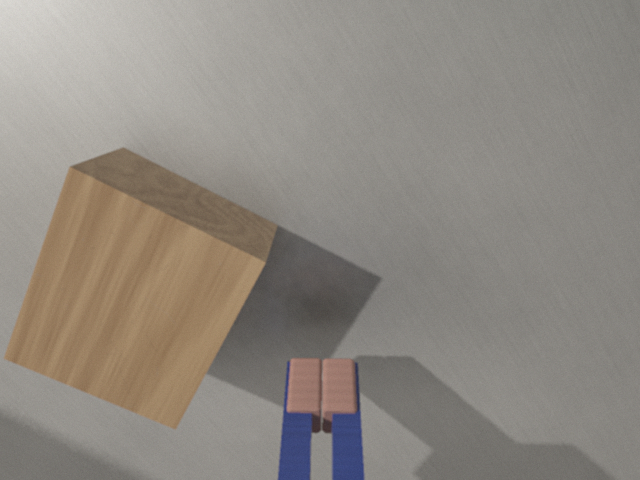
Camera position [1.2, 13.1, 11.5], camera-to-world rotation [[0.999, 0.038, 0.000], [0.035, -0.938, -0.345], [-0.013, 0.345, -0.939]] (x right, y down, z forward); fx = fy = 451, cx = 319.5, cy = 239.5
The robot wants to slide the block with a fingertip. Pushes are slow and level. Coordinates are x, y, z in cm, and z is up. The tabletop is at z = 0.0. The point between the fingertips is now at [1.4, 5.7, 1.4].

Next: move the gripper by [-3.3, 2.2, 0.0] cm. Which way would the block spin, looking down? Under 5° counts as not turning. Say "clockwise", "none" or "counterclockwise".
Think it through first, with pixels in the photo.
The push goes from [322, 370] to [194, 291].
In the photo, it goes mostly left.
The center of mass is at [149, 287].
The push's line passes above the center of mass.
Pushing left, above the center of mass, turns it counterclockwise.
Answer: counterclockwise

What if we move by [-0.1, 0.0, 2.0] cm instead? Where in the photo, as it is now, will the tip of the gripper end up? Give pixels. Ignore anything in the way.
[317, 426]

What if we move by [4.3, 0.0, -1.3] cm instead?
[469, 348]
